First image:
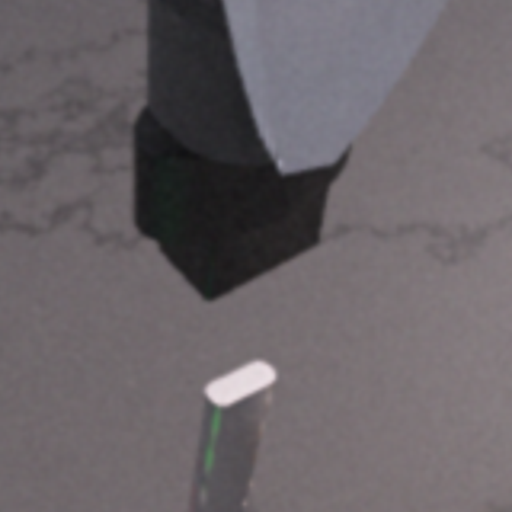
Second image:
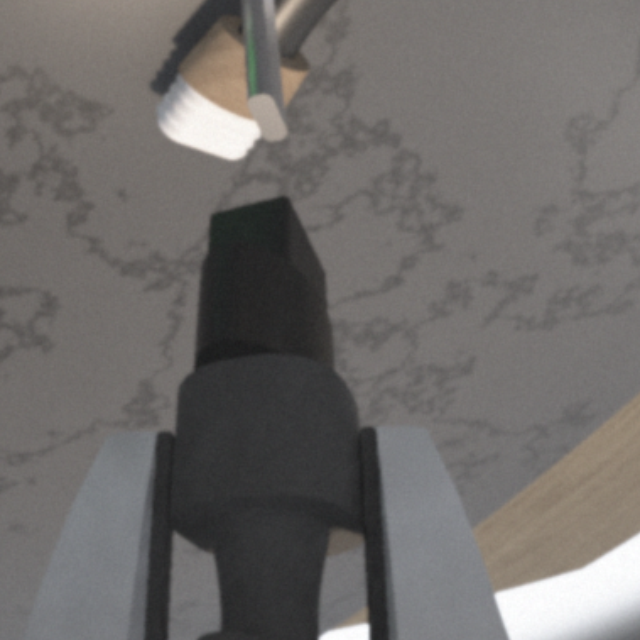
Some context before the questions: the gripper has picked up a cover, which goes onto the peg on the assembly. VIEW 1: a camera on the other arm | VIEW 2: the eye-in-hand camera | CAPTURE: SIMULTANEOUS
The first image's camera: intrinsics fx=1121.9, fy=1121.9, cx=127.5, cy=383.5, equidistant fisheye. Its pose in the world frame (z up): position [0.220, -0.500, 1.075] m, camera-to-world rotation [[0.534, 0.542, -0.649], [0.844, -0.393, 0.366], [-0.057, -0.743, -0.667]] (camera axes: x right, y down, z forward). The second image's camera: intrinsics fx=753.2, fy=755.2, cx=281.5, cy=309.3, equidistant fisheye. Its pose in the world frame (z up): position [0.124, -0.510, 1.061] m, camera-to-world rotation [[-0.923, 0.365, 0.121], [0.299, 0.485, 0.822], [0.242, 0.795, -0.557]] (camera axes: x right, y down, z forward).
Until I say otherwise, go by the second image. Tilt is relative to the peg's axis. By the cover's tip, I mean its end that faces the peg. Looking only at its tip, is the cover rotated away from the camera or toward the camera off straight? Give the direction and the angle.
Away from the camera, 4°
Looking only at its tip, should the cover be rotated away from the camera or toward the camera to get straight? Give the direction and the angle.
Toward the camera, 4°
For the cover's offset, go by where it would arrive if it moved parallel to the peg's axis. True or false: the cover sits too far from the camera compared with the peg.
False
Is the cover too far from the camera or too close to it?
Too close to the camera, by 4.2 mm.
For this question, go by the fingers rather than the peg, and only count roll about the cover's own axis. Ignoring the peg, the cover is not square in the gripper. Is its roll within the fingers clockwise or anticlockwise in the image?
Anticlockwise
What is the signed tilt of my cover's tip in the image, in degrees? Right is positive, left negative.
3°
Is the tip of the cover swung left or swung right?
It's swung right.
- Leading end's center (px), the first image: (239, 246)
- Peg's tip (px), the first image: (241, 383)
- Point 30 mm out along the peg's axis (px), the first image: (271, 221)
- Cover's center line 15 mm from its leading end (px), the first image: (248, 153)
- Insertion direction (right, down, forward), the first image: [-0.04, 0.63, 0.78]
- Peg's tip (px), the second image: (267, 118)
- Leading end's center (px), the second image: (270, 244)
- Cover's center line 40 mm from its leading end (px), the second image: (270, 549)
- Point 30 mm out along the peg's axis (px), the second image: (280, 276)
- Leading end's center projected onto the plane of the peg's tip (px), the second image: (259, 99)
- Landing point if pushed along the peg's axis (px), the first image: (215, 394)
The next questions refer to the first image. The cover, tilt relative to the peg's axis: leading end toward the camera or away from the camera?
Away
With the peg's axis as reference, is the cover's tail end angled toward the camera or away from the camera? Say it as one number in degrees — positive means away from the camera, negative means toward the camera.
-5
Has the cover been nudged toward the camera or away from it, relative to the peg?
Toward it
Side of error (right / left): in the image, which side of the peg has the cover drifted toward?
Left
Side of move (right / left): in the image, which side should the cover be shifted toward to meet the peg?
Right
